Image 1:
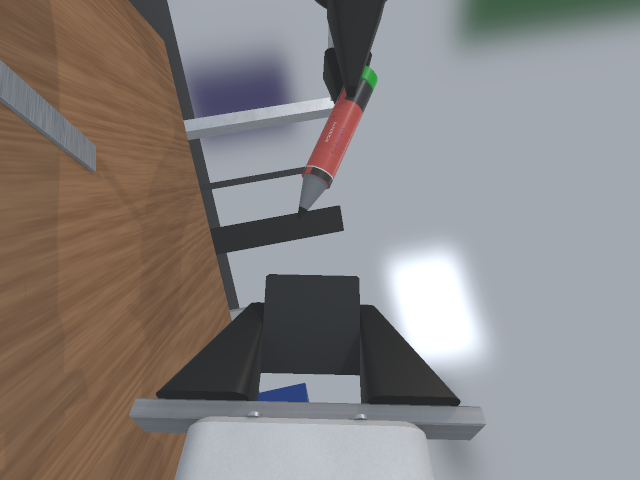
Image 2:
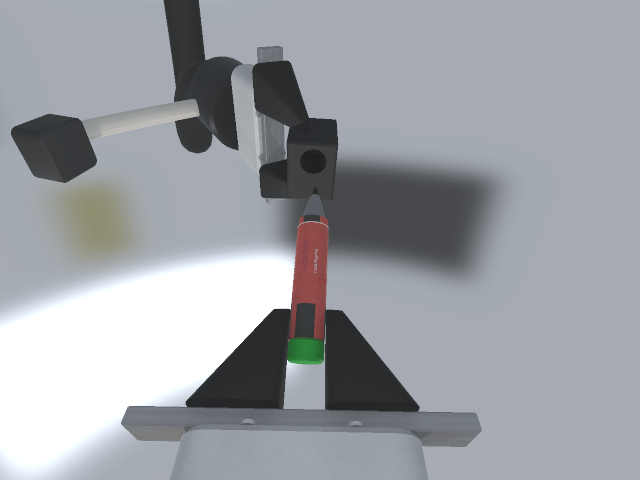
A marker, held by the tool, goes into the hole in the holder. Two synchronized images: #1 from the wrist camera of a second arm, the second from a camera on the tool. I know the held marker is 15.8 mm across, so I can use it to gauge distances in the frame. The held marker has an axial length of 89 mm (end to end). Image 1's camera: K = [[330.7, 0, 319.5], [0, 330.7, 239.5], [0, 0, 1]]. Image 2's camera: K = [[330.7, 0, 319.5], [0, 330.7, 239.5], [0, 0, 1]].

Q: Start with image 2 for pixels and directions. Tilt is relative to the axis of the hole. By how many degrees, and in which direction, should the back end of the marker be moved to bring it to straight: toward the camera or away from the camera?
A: 22°, toward the camera
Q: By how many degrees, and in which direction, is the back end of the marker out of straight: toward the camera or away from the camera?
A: 22°, away from the camera
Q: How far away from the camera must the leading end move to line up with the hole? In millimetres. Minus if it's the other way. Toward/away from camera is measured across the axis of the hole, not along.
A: 0
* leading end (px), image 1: [298, 218]
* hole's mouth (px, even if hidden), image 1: [296, 278]
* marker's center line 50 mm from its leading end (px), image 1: [337, 134]
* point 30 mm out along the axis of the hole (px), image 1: [299, 217]
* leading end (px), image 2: [315, 188]
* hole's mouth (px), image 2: [313, 161]
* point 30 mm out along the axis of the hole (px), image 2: [311, 188]
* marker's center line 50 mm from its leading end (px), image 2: [310, 275]
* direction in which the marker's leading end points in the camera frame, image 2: [0.04, -0.89, 0.45]
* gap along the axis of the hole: 30 mm
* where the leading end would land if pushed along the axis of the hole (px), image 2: [316, 161]
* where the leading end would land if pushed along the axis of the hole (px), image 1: [296, 279]
